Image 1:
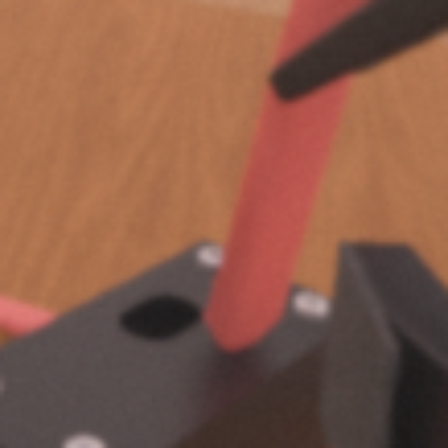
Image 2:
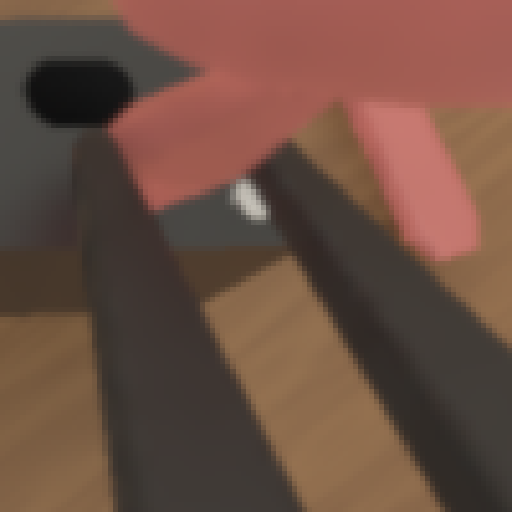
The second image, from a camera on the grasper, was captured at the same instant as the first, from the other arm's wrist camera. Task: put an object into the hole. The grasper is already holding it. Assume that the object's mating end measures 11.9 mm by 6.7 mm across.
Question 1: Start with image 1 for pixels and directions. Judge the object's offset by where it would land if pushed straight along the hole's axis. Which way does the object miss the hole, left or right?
right

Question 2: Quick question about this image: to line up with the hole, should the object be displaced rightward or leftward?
It should be displaced leftward.

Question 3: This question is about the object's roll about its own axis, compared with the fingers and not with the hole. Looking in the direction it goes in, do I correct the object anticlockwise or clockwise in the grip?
anticlockwise

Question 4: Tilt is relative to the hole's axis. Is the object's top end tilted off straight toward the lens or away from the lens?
Toward the lens, 11 degrees.

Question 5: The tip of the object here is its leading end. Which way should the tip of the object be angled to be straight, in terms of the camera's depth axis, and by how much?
Toward the camera, 11°

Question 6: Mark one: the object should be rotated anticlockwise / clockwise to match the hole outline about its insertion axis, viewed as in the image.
anticlockwise

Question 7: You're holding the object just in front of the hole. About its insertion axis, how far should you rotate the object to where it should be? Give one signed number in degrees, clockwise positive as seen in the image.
-11°

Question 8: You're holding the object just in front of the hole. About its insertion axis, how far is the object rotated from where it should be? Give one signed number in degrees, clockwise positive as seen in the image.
+11°

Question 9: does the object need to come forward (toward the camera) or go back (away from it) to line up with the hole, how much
back, 2.1 mm

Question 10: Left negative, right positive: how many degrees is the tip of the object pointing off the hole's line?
-4°
